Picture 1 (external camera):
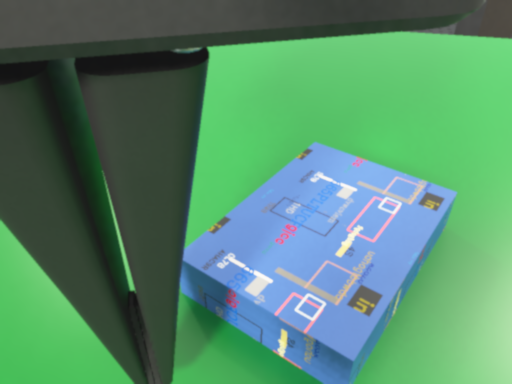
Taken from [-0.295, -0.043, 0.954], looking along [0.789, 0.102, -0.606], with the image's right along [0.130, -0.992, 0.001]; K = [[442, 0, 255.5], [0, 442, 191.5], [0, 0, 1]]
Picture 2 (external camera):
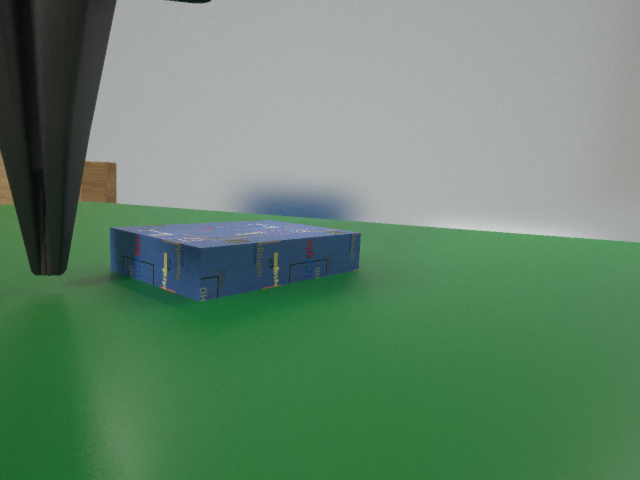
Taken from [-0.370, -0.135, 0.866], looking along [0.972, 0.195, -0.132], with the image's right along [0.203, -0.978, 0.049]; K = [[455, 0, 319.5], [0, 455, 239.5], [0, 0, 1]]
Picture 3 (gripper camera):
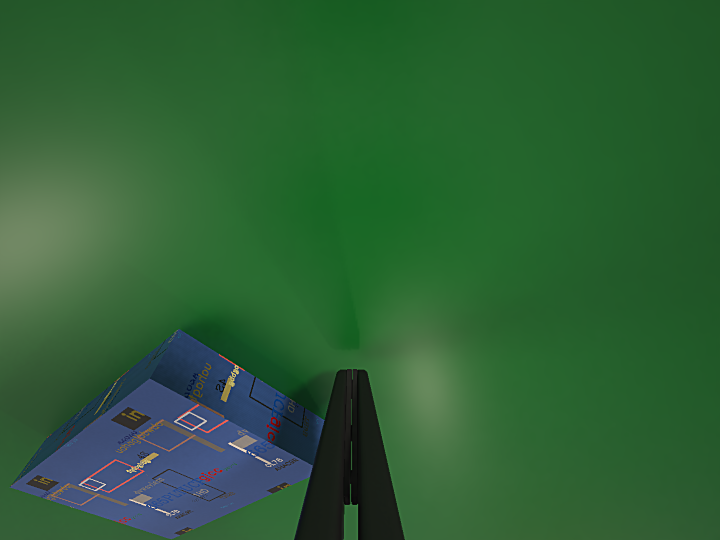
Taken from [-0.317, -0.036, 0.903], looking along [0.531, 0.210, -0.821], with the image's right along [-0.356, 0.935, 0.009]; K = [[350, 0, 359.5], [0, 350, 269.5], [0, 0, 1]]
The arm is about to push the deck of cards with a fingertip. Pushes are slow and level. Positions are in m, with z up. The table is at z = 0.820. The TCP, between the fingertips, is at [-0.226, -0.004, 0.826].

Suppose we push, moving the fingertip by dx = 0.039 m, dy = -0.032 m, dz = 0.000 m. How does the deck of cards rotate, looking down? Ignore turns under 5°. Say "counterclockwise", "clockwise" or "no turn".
no turn

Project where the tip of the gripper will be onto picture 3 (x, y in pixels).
[238, 418]
